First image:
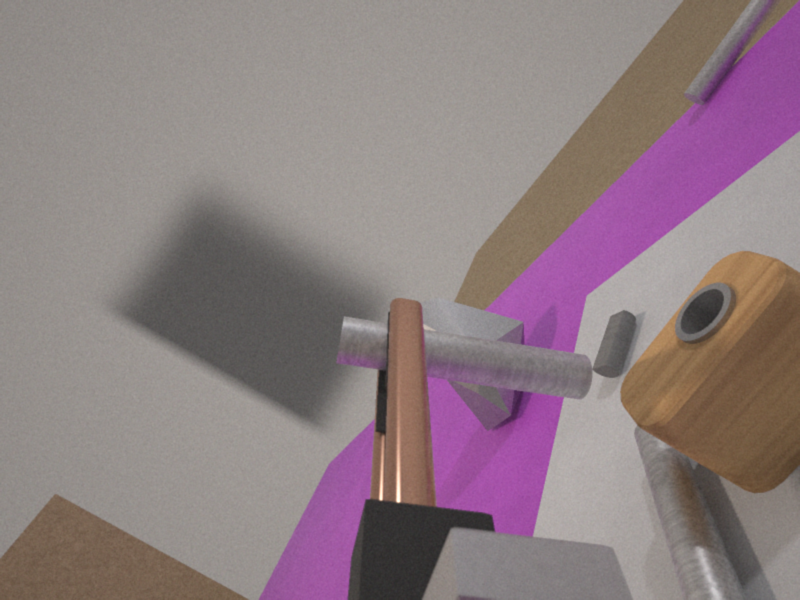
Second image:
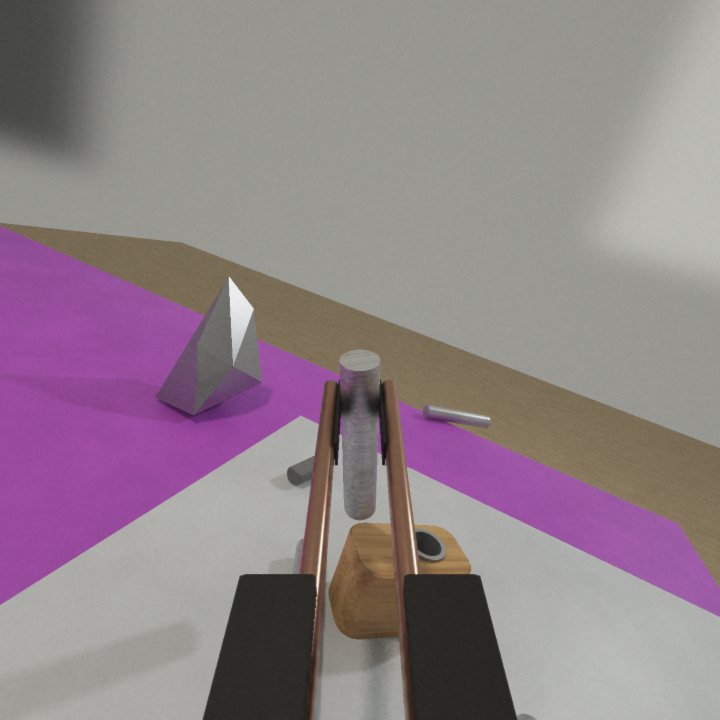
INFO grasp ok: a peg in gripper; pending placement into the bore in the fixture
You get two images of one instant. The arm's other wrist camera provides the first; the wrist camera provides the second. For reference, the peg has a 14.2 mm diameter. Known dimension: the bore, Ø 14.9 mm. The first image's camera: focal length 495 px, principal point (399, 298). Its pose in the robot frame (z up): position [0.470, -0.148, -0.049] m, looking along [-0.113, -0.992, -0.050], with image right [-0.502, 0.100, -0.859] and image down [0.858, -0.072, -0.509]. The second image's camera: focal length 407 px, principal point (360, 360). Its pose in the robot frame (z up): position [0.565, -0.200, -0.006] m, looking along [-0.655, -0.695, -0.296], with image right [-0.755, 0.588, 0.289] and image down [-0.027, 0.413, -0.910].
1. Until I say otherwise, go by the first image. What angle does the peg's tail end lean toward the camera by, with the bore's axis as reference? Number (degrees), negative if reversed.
7

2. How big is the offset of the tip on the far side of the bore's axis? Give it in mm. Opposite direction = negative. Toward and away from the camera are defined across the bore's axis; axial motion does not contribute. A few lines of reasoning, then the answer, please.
The first image: tip at (581, 376), bore at (701, 311)
The second image: tip at (359, 506), bore at (426, 543)
Let g be the gap along the axis, d the offset away from the first image's camera, and s the offset downward in the first image
s ≈ 34.9 mm
In the first image it looks 14.4 mm out along the axis: 0.86 g + 0.5 d - 0.06 s = 14.4
In the second image it looks -31.9 mm across the axis (right is positive): -0.72 d - 0.69 s = -31.9
Solving: g = 12.9 mm, d = 10.9 mm
=> 10.9
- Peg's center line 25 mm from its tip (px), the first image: (505, 365)
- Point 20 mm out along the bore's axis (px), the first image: (642, 275)
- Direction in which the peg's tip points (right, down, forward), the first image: [0.98, 0.16, 0.10]
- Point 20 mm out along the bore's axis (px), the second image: (441, 509)
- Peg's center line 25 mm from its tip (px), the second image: (359, 466)
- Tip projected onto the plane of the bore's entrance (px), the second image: (351, 529)
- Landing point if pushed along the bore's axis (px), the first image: (615, 397)

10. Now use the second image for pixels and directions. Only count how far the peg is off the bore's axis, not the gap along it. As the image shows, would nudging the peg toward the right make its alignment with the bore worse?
No

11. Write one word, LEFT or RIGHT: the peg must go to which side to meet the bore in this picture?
RIGHT
